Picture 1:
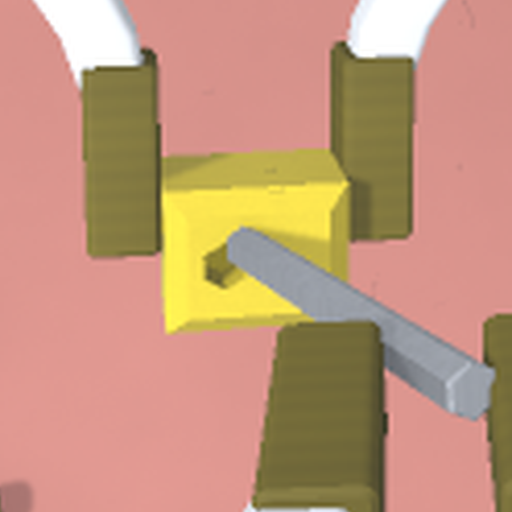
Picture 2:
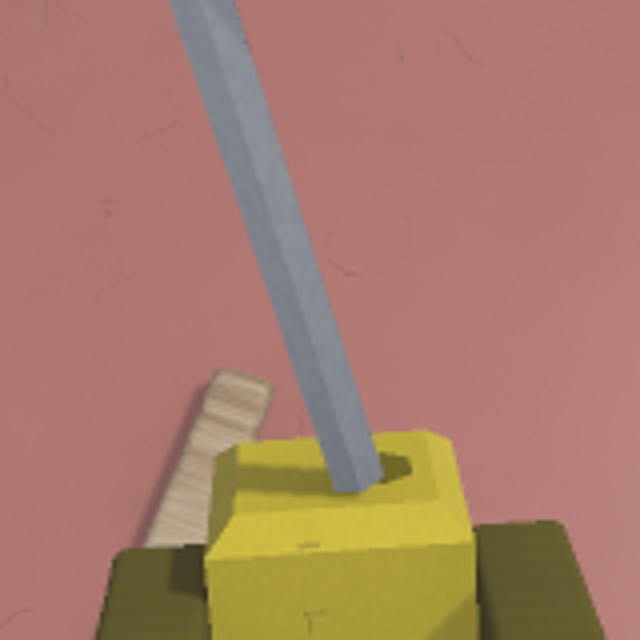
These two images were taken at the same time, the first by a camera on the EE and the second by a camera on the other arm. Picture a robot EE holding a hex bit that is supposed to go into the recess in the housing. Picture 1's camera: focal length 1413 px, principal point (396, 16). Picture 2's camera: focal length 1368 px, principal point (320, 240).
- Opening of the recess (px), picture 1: (225, 266)
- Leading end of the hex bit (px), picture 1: (243, 245)
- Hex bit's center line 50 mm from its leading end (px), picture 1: (447, 376)
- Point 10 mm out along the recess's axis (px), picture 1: (233, 302)
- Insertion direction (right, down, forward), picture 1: [-0.20, -0.19, 0.96]
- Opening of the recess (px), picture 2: (381, 467)
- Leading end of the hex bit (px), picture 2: (358, 477)
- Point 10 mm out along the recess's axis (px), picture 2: (375, 352)
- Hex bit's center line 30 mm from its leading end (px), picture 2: (245, 132)
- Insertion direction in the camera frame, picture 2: [0.06, 0.94, 0.33]
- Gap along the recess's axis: 0.6 mm
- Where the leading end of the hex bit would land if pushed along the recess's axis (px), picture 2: (358, 485)
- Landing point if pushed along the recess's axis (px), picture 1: (243, 243)
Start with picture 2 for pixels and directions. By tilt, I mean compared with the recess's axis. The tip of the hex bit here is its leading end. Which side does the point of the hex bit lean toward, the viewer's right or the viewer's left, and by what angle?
The viewer's right, 12°
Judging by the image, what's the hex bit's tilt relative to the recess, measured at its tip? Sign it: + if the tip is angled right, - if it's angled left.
12°
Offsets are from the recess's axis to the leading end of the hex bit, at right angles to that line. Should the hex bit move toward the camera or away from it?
away
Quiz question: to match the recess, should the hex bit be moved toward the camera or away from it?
Away from it
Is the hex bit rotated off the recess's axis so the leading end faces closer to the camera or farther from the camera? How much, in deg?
Farther, 8°
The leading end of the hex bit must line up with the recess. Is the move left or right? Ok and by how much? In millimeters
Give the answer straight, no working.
Right, 1.9 mm
